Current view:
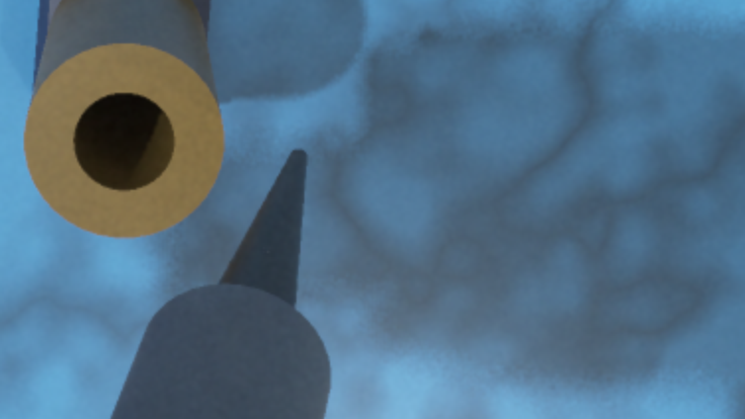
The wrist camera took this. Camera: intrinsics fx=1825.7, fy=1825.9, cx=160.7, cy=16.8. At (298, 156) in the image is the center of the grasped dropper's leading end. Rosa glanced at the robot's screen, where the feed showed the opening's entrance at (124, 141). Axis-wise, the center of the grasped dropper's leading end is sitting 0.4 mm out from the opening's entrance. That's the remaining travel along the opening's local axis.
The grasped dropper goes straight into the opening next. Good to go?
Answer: No. Tilt the grasped dropper's tail end 12.3 degrees right and 11.1 degrees up in the image, pivoting on its tip. Move the grasped dropper 15.7 mm left and 1.3 mm up in the image. Then push it straight in.

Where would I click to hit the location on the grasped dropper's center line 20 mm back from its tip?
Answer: (265, 265)

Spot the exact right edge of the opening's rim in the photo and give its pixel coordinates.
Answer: (174, 141)

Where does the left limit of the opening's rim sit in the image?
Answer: (73, 141)

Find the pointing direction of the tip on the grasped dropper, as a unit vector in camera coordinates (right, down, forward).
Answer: [0.20, -0.37, 0.91]

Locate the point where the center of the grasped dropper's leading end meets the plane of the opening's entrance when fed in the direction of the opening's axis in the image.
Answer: (298, 155)

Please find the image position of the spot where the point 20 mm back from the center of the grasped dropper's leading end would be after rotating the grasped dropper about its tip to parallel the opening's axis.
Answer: (320, 222)
